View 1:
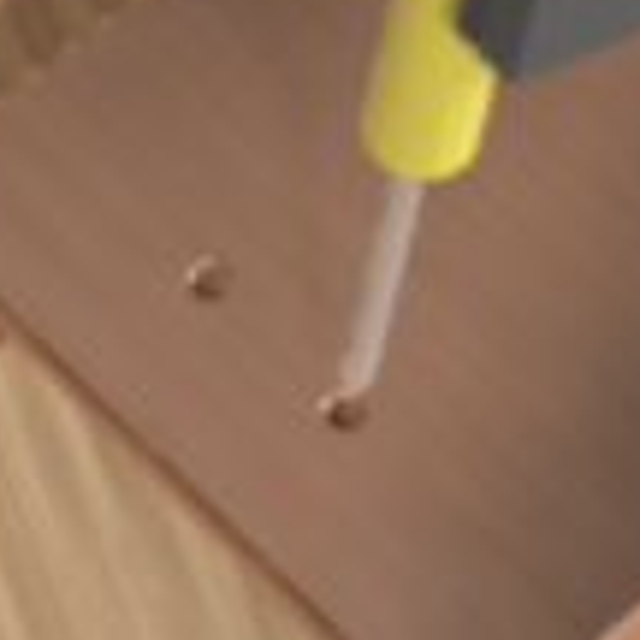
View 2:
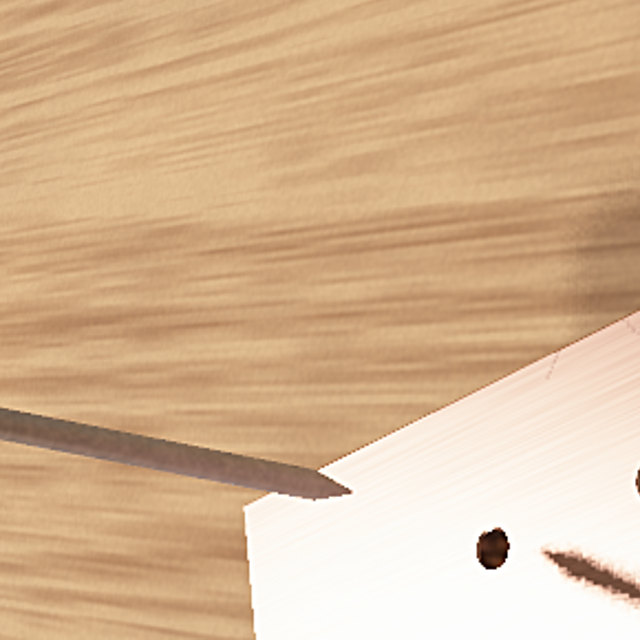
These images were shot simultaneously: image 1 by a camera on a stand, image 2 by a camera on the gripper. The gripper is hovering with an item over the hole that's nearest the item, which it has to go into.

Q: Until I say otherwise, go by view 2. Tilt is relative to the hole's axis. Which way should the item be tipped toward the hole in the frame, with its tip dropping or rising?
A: dropping

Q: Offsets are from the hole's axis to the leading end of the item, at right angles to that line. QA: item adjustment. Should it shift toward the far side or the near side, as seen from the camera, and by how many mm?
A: Near side, 4.0 mm

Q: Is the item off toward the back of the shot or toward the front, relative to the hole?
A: Toward the back
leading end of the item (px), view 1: (351, 397)
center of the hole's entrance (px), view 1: (344, 412)
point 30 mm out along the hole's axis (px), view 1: (332, 168)
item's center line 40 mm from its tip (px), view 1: (441, 44)
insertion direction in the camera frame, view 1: [0.00, 0.62, 0.78]
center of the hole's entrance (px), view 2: (492, 548)
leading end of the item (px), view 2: (351, 492)
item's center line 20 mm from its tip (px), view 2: (97, 442)
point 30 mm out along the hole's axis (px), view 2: (119, 393)
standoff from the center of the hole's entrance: 8.5 mm
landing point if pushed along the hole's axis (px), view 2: (450, 533)
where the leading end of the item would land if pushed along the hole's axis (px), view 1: (354, 464)

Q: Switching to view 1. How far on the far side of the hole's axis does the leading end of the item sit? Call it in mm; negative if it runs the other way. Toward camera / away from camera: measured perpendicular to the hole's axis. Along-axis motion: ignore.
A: -3.9
